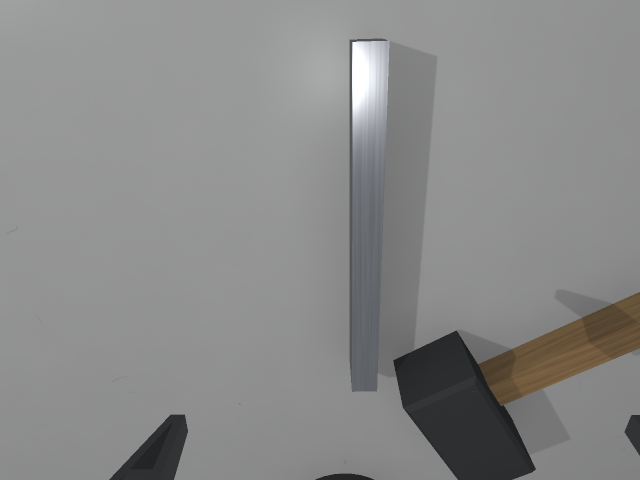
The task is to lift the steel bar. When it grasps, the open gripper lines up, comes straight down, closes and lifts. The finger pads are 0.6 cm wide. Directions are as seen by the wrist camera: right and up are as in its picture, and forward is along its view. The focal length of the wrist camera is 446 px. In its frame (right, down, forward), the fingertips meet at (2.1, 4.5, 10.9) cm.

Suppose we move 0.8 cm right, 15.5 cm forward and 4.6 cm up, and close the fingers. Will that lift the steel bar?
Yes.

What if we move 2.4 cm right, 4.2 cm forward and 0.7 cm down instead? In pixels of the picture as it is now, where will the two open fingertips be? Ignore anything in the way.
(294, 393) and (613, 394)

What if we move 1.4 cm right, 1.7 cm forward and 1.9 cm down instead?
(251, 466) and (634, 467)
